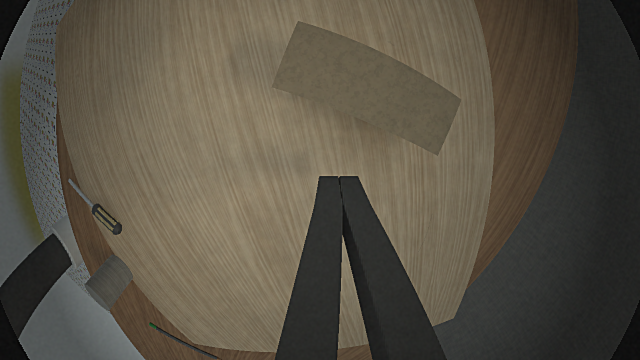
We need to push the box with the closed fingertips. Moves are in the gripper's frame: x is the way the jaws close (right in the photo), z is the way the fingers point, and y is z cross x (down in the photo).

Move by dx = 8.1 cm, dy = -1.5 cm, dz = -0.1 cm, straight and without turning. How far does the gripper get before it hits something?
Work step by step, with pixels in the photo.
Path of the gripper's tip: (338, 188) to (481, 166)
Height above the table: 2.6 cm to 3.0 cm
Nothing is in the way.
Answer: All the way

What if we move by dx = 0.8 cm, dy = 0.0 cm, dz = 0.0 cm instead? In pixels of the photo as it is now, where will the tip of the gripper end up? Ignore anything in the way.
(353, 188)
